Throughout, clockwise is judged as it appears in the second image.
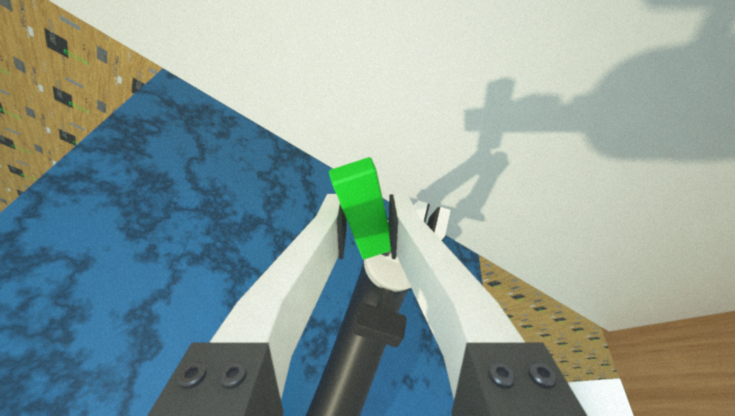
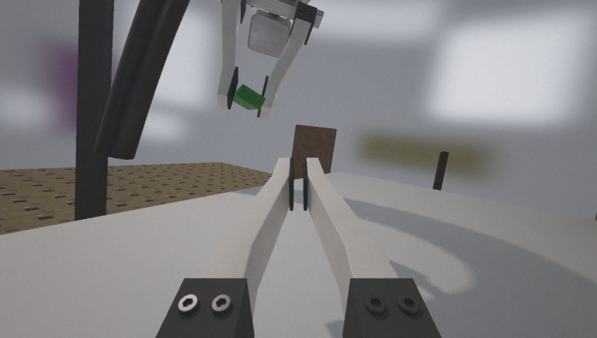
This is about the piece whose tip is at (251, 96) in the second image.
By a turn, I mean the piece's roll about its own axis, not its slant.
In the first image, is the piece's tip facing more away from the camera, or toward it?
away
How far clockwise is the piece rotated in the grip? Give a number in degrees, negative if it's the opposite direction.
+15.6
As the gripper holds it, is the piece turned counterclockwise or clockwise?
clockwise
